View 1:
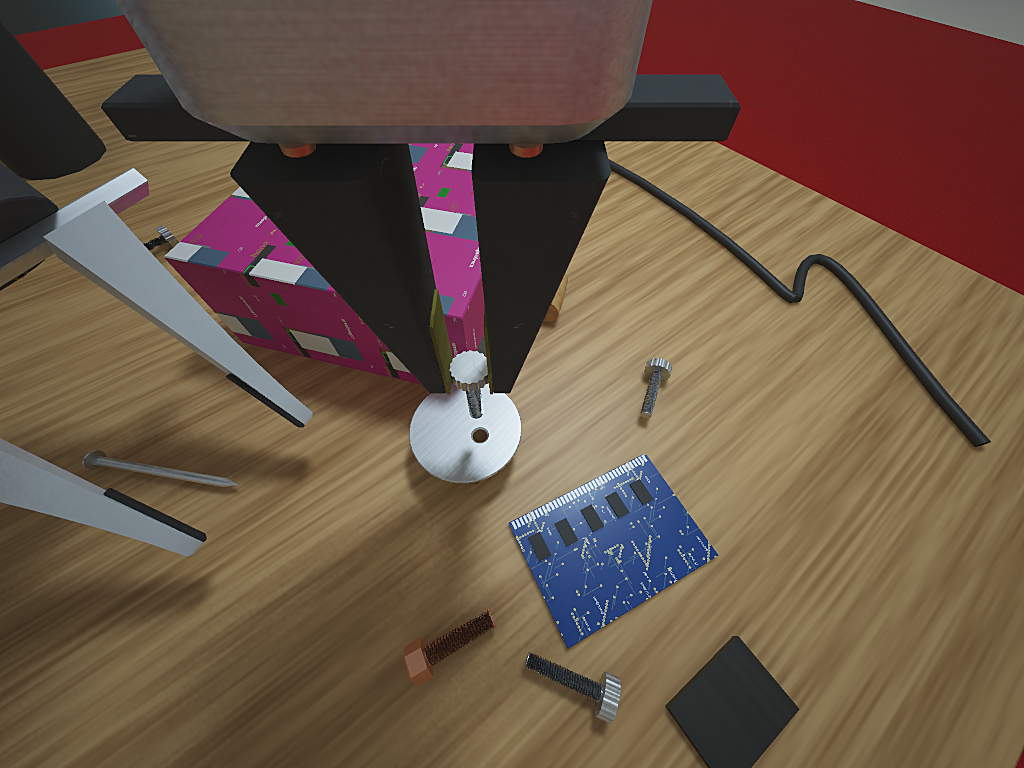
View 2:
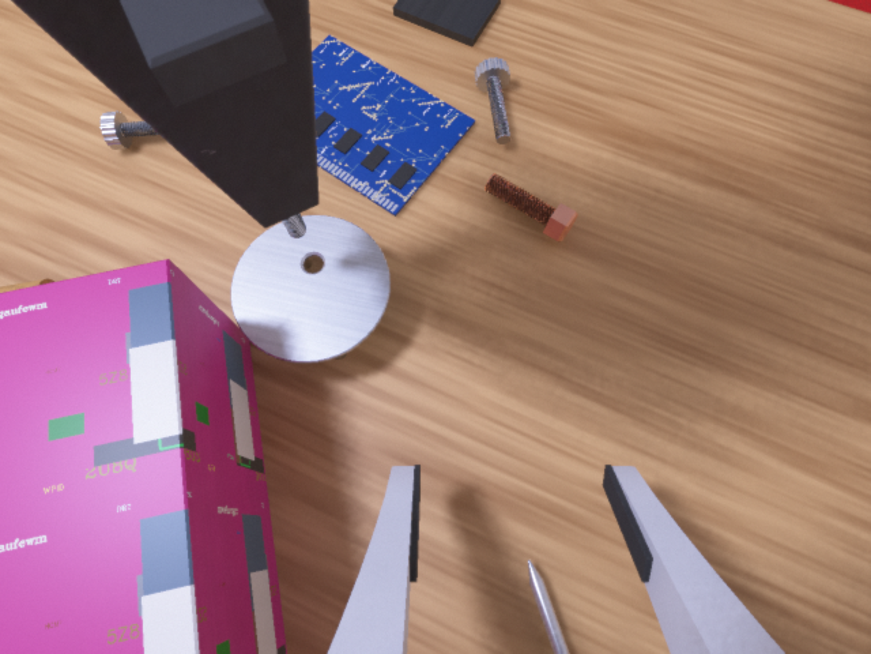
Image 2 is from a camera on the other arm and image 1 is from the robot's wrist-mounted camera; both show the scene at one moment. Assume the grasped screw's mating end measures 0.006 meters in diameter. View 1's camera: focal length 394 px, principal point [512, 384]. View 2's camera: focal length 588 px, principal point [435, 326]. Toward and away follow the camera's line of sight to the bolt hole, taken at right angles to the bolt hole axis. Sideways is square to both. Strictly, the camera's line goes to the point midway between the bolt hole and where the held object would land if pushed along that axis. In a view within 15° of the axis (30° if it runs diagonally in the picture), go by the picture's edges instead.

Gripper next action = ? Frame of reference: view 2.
It's lined up and straight, so push it straight in.
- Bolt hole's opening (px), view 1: [479, 435]
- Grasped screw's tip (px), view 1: [476, 413]
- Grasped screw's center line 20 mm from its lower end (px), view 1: [472, 388]
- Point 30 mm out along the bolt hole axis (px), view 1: [475, 404]
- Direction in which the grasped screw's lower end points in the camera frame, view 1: [-0.01, 0.54, 0.84]
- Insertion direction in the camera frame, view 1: [0.00, 0.53, 0.85]
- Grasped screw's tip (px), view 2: [297, 230]
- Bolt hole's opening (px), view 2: [312, 263]
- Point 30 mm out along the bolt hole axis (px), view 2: [290, 218]
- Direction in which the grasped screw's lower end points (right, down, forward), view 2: [0.03, 0.33, 0.94]
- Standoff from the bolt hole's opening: 22.8 mm
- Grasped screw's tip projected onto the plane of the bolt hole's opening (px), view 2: [313, 262]
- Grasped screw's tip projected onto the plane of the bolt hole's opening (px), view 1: [480, 435]
